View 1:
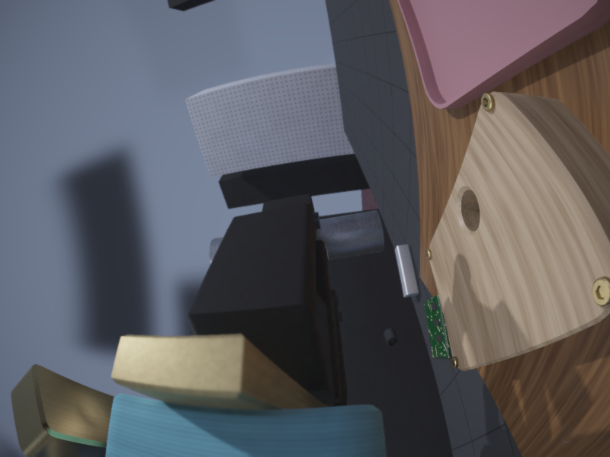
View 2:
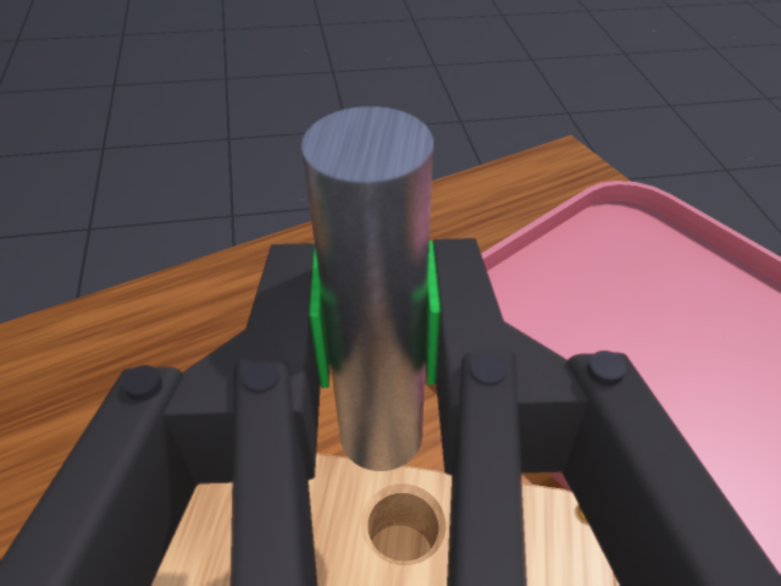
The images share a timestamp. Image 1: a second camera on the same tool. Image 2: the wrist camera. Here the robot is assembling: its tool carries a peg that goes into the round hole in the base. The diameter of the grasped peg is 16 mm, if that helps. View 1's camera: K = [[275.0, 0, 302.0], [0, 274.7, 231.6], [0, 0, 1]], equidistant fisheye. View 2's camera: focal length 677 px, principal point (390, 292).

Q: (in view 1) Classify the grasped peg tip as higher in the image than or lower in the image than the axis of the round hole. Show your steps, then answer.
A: Tip at (379, 230), round hole at (467, 211)
Gap along the axis ≈ 36.0 mm
Pushed straight in, it lands at (462, 219)
Its miss has a component of 7.5 px down in the image
Scale that way ≈ 2.51 px/mm
Offset = 7.5 / 2.51 = 3.0 mm
Final answer: Lower
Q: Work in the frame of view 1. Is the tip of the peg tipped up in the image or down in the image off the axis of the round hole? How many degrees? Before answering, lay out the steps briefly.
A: Tip at (379, 230)
20 mm back along its center line: (328, 239)
If it were straight, that would be at (328, 237)
The difference has a component of 1.9 px down in the image
At about 2.61 px/mm, that's 1.9 / 2.61 = 0.7 mm
Its back end leans asin(0.7 / 20) = 2° that way, so its tip points up in the image
Final answer: Up, 2°
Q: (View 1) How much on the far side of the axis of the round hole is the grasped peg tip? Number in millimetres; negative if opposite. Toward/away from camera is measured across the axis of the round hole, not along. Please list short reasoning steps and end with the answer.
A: View 1: tip at (379, 230), round hole at (467, 211)
View 2: tip at (381, 433), round hole at (403, 522)
Let g be the gap along the axis, d the offset away from view 1's camera, and s the offset downward in view 1
s ≈ 3.0 mm
In view 1 it looks 34.1 mm out along the axis: 0.88 g + 0.48 d - 0.01 s = 34.1
In view 2 it looks -6.1 mm across the axis (right is positive): -0.83 d - 0.56 s = -6.1
Solving: g = 35.9 mm, d = 5.3 mm
Final answer: 5.3
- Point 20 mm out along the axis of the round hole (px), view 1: (421, 217)
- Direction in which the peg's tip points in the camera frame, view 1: [0.98, -0.17, -0.13]
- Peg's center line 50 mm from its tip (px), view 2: (372, 242)
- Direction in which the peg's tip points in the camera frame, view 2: [0.02, 0.69, 0.73]
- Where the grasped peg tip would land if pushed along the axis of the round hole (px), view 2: (377, 517)
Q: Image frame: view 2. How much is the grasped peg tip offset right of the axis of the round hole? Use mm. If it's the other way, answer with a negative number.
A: -6.1
